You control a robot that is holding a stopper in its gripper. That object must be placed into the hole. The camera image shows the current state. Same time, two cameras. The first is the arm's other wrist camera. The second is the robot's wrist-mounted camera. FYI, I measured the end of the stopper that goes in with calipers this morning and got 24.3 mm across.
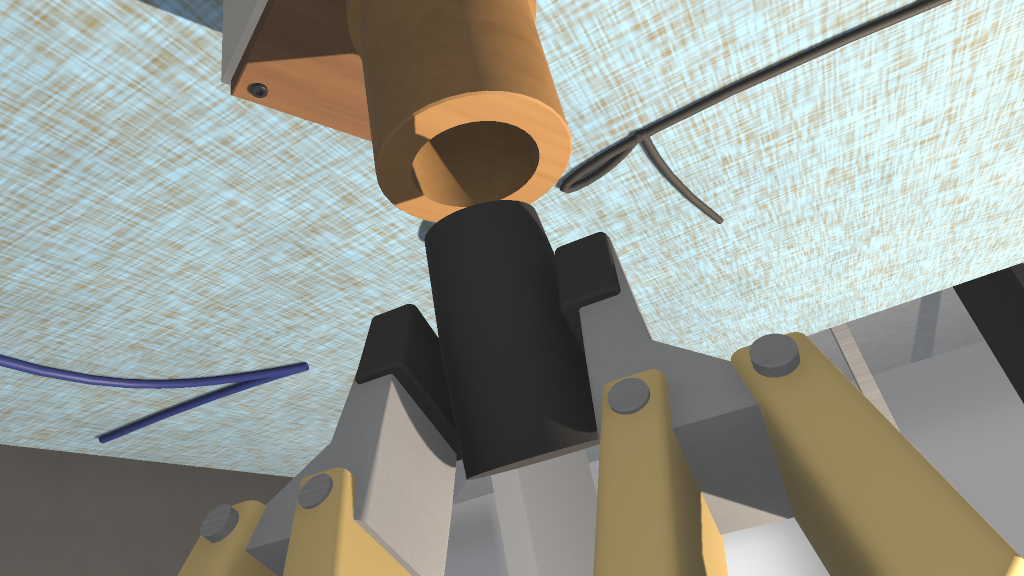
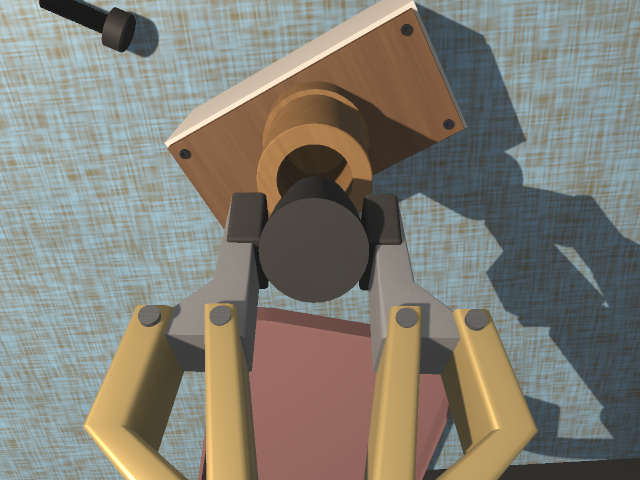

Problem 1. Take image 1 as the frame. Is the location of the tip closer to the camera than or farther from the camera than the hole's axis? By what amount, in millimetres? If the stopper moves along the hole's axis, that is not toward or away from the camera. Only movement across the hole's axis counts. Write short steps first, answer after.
Image 1: tip at (481, 229), hole at (476, 167)
Image 2: tip at (316, 209), hole at (314, 181)
Let g be the gap along the axis, d the offset away from image 1's camera, and s the offset to the right in image 1
s ≈ -1.5 mm
In image 1 it looks 10.7 mm out along the axis: 0.78 g + 0.63 d + 0.01 s = 10.7
In image 2 it looks 8.6 mm out along the axis: 0.36 g - 0.89 d - 0.26 s = 8.6
Solving: g = 16.0 mm, d = -2.8 mm
Answer: closer, 2.8 mm

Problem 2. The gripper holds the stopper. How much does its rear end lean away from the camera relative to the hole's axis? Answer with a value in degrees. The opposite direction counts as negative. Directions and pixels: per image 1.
10

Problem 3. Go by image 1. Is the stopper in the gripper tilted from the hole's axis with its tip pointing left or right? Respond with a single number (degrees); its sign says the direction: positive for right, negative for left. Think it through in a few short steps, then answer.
Tip at (481, 229)
30 mm back along its center line: (527, 391)
If it were straight, that would be at (514, 387)
The difference has a component of 11.0 px right
At about 6.26 px/mm, that's 11.0 / 6.26 = 1.8 mm
Its rear end leans asin(1.8 / 30) = 3° that way, so its tip points left
Answer: -3
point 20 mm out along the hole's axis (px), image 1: (495, 254)
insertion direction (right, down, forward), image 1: [-0.20, -0.86, 0.46]
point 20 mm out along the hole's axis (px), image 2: (313, 205)
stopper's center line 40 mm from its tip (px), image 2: (313, 250)
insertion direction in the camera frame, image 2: [0.00, -0.46, 0.89]
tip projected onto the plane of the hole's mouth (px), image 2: (316, 189)
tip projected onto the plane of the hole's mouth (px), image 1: (466, 160)

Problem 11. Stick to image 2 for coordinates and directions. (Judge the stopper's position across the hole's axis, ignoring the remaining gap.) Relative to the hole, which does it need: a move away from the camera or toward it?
toward

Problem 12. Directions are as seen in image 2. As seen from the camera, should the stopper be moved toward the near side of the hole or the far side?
near
